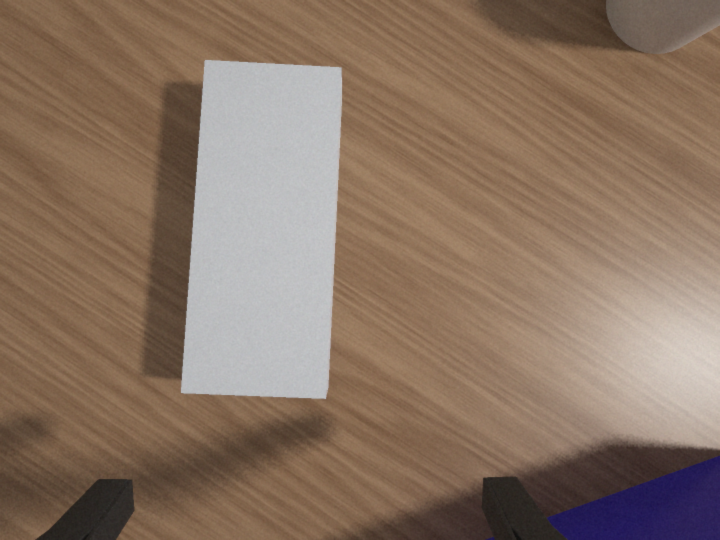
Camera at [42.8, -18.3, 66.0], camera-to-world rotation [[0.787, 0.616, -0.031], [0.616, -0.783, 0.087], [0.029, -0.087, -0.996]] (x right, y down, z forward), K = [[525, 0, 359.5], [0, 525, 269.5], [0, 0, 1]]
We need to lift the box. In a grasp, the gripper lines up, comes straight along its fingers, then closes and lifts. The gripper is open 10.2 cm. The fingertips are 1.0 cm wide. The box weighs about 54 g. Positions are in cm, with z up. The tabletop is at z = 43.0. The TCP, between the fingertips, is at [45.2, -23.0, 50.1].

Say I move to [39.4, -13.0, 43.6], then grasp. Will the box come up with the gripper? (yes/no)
no
